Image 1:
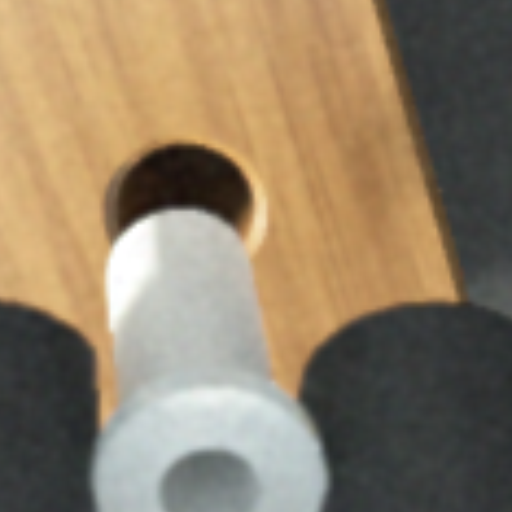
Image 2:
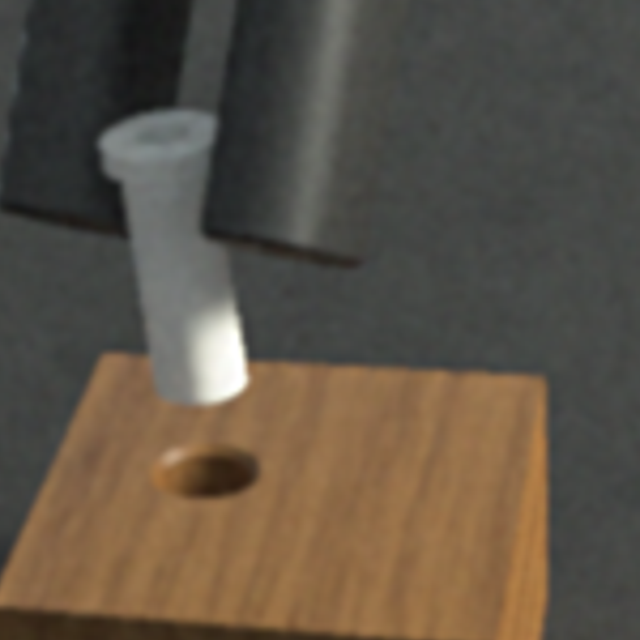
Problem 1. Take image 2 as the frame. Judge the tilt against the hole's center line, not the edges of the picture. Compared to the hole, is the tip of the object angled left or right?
Right.

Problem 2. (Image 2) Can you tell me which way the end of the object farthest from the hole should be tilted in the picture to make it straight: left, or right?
Right

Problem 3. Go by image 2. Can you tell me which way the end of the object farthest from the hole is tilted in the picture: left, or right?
Left

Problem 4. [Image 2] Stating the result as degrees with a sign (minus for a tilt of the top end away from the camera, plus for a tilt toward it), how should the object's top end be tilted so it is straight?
+3°

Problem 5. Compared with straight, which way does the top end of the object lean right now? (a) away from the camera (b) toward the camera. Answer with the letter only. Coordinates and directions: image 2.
a

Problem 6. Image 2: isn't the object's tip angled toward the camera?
yes
